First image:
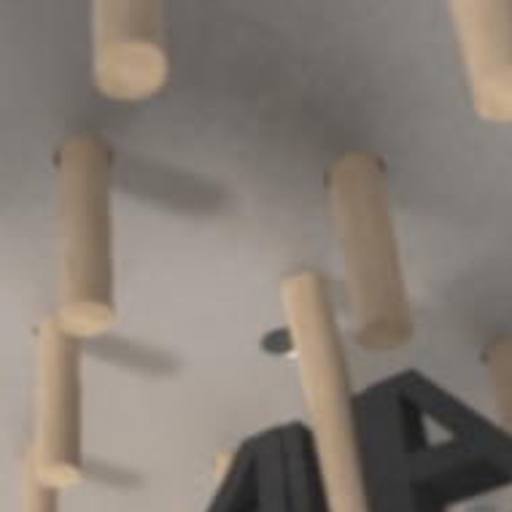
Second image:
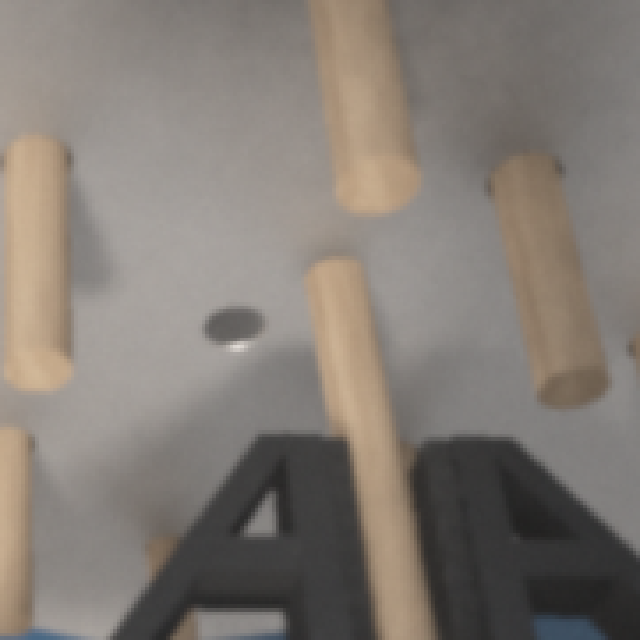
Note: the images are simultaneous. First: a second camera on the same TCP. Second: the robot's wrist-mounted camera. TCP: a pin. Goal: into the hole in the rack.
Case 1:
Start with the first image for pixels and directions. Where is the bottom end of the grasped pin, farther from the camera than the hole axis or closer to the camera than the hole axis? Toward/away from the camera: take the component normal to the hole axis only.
Closer
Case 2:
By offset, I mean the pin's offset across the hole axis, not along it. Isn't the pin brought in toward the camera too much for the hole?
Yes
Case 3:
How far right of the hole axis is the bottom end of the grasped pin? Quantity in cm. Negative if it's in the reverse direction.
+0.28
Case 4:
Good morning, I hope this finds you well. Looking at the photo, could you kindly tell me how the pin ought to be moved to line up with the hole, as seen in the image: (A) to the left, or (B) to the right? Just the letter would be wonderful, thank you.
A
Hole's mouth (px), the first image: [284, 342]
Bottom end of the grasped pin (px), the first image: [304, 287]
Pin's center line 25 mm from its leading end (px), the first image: [353, 494]
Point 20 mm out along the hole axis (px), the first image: [304, 498]
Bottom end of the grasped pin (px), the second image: [334, 275]
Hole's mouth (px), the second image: [234, 328]
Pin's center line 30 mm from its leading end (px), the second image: [399, 623]
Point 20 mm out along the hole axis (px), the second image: [254, 535]
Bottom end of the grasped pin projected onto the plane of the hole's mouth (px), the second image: [333, 272]
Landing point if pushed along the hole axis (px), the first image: [303, 284]
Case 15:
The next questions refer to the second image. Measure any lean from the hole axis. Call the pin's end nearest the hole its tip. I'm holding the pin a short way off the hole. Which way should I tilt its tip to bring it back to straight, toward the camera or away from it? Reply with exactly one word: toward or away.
away
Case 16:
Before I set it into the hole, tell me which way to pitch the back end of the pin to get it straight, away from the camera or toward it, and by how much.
Toward the camera by 3.4°
